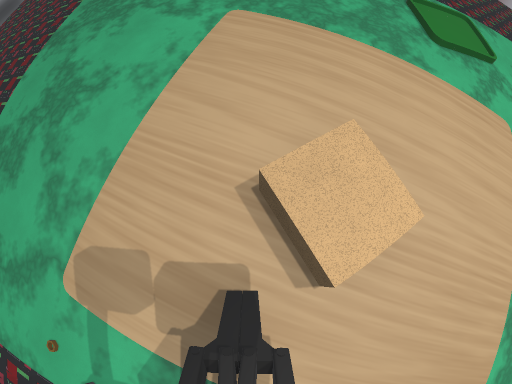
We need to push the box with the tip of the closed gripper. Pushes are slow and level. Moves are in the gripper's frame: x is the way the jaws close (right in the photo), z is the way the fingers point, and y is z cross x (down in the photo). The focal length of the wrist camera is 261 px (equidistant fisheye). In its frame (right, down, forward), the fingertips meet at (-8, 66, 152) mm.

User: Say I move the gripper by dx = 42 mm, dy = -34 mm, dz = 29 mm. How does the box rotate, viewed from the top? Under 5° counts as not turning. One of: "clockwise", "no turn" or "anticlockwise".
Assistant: no turn

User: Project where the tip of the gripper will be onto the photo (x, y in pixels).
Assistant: (307, 228)

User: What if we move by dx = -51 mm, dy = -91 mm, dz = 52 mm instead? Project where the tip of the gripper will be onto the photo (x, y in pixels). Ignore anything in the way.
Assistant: (168, 137)
